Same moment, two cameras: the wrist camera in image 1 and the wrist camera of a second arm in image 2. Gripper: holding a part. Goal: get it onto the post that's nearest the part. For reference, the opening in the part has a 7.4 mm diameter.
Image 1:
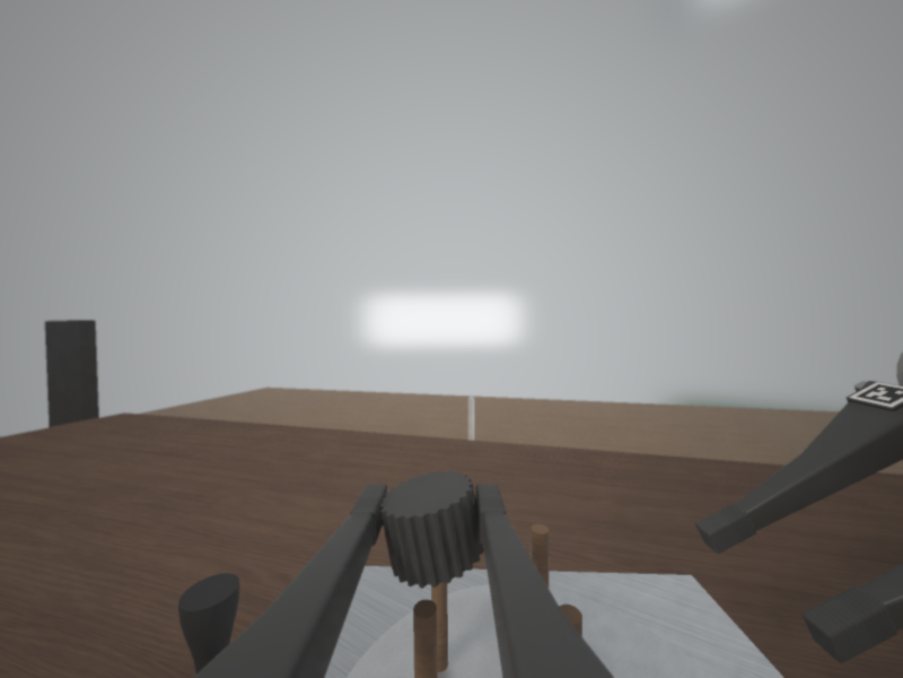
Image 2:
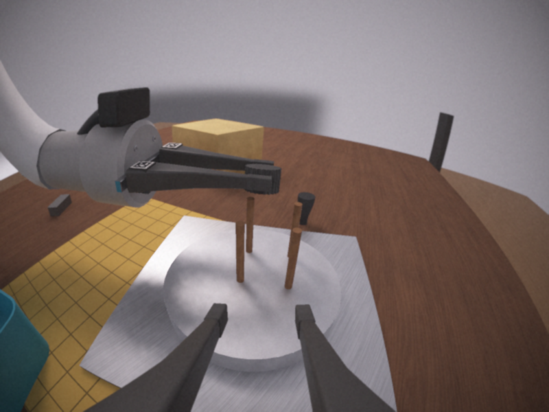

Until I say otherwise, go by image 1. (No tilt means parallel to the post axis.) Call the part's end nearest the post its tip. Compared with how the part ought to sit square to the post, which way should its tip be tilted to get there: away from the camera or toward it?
Away from the camera
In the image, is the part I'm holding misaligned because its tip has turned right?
Yes
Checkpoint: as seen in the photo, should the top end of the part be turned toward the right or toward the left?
right
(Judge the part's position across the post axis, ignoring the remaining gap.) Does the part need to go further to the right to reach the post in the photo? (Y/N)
N
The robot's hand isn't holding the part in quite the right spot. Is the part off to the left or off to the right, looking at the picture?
It's off to the right.
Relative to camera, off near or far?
Far
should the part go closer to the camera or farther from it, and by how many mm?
closer to the camera, 9.0 mm
